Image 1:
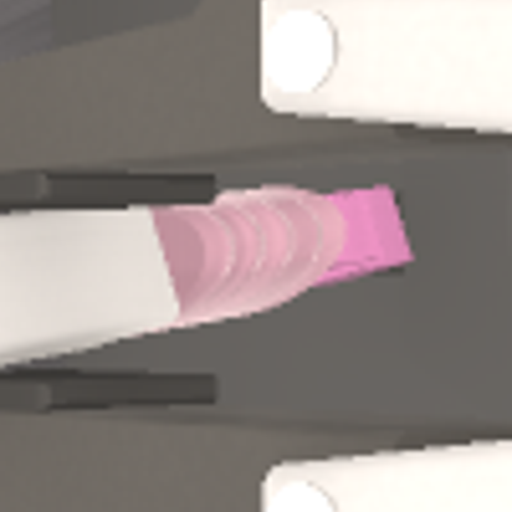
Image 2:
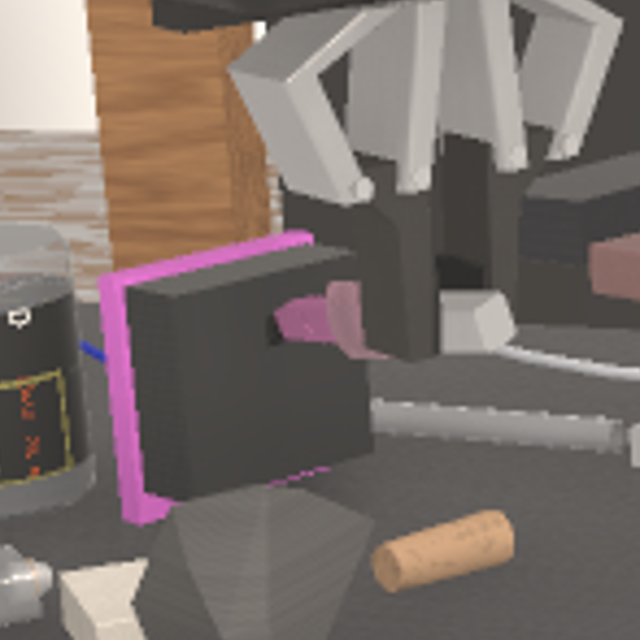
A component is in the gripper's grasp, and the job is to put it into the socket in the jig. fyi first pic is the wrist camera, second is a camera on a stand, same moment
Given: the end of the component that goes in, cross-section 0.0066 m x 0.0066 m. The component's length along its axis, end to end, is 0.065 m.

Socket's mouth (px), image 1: [366, 234]
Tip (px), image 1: [367, 233]
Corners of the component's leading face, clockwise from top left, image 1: [321, 208], [391, 185], [415, 260], [344, 281]
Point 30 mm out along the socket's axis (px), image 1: [129, 247]
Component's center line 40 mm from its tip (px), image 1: [78, 279]
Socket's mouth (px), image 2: [278, 329]
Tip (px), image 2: [288, 318]
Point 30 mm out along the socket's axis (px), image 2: [365, 346]
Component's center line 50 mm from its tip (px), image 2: [444, 321]
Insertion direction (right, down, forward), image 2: [-0.70, -0.16, 0.70]
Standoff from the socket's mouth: 4.1 mm
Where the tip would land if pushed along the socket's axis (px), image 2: [276, 316]
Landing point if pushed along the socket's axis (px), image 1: [397, 232]
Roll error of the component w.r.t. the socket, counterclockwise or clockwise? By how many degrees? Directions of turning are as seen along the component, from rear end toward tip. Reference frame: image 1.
Counterclockwise, 14°
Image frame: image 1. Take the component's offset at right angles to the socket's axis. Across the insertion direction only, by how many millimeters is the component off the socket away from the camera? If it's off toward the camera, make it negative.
-3.0 mm
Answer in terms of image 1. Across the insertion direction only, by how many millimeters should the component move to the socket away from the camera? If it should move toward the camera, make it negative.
+3.0 mm
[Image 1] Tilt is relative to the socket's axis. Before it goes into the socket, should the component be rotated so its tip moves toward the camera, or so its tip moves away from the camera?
It should be rotated so its tip moves toward the camera.
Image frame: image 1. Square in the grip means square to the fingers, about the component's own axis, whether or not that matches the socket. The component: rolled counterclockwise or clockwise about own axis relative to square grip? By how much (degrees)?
Counterclockwise, 15°
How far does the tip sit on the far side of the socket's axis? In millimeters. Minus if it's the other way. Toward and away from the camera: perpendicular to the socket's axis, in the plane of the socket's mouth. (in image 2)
-1.1
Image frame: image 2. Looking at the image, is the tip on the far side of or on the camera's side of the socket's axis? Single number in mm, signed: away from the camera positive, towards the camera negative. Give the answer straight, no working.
-1.1
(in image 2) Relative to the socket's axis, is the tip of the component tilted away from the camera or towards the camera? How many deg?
Towards, 1°
